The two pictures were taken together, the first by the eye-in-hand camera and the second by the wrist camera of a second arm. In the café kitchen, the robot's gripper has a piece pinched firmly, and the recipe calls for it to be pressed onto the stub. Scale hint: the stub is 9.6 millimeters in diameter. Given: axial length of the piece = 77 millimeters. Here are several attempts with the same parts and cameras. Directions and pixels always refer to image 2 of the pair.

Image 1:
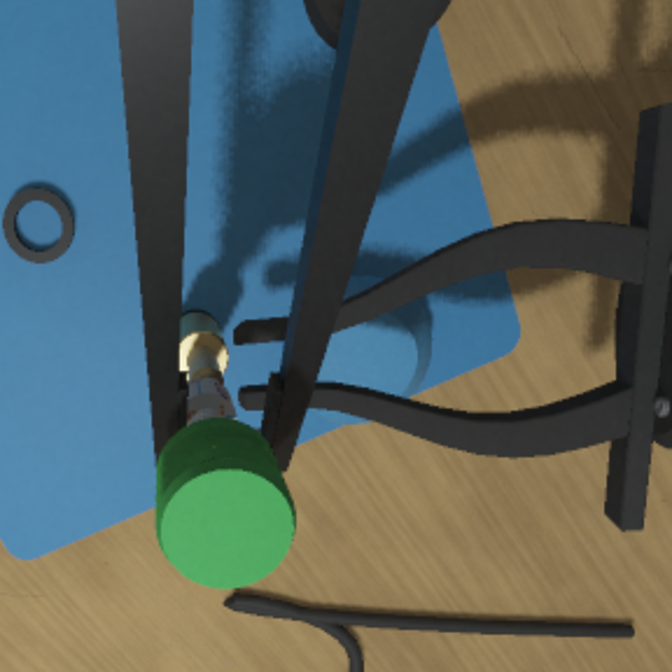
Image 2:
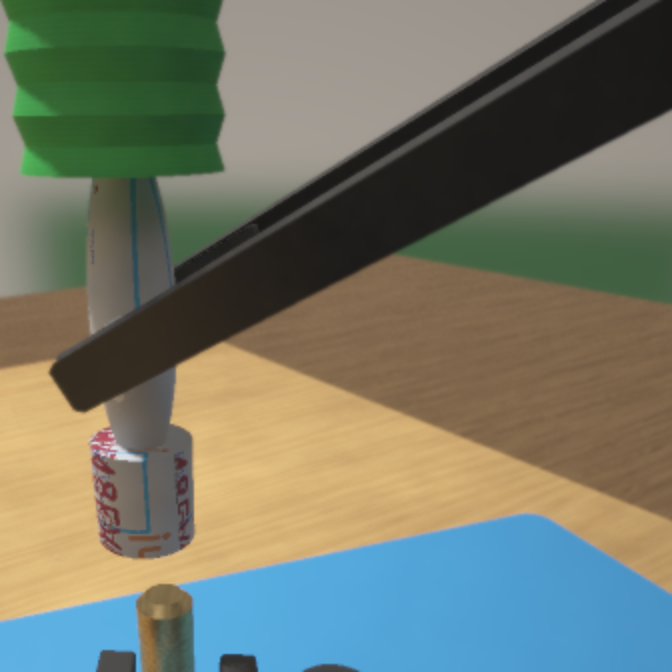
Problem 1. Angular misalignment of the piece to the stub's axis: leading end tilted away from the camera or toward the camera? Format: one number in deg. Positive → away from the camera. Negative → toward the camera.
0
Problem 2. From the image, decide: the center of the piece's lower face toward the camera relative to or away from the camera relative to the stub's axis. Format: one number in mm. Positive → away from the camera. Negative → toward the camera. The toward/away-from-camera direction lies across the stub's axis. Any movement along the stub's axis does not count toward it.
+2
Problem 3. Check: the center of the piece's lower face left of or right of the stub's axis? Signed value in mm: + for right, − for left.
-2
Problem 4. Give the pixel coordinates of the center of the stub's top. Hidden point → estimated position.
[164, 594]

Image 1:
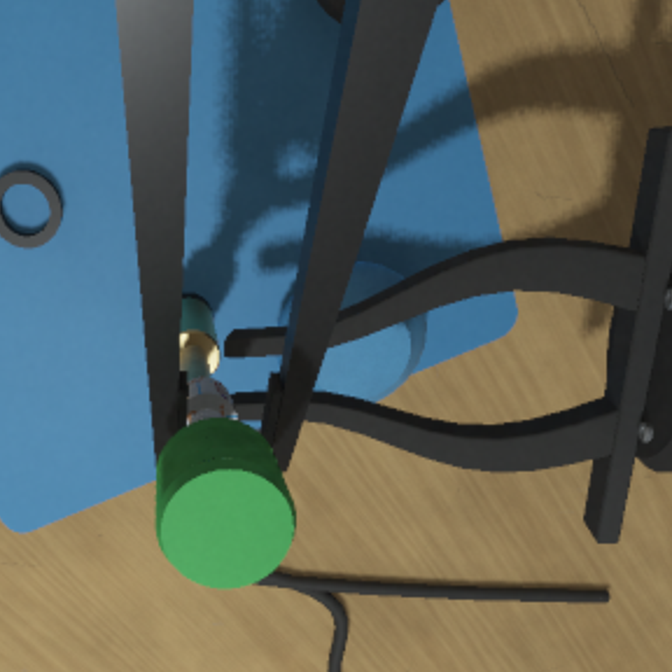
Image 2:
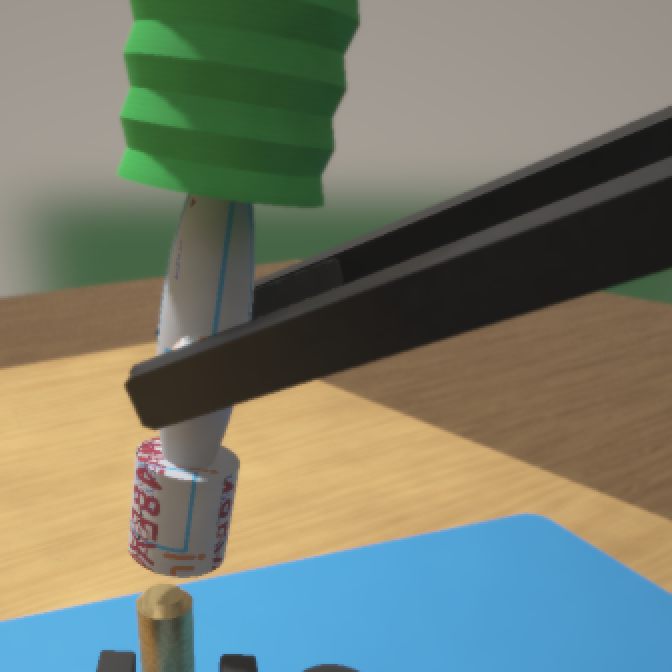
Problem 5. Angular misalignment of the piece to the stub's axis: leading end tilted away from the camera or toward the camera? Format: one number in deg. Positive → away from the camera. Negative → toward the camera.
+1
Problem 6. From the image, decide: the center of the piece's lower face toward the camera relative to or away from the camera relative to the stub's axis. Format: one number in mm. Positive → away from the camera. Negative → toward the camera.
-1
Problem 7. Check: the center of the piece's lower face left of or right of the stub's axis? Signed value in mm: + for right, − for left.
+2
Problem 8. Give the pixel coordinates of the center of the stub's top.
[164, 594]
